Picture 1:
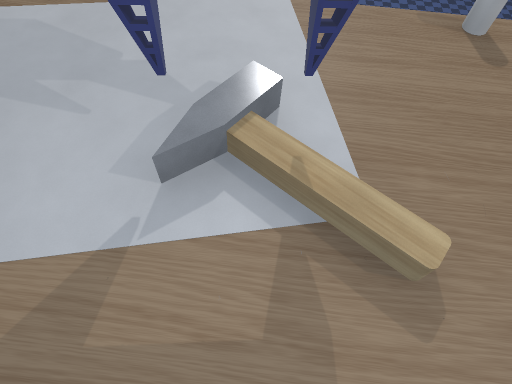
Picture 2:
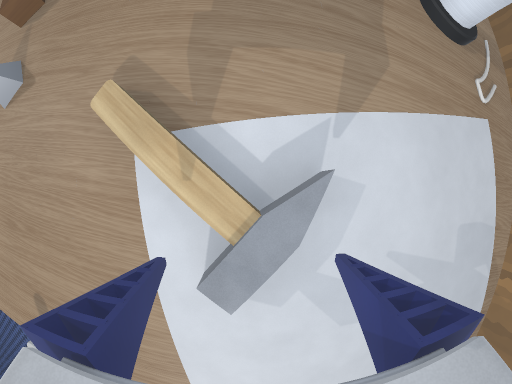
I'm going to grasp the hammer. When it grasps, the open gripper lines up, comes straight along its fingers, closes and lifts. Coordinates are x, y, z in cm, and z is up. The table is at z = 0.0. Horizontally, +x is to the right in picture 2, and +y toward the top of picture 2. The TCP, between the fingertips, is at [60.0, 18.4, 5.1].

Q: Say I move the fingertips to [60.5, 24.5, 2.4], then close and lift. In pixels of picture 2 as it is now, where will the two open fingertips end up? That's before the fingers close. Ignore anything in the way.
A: [186, 144] and [328, 143]

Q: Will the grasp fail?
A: Yes.
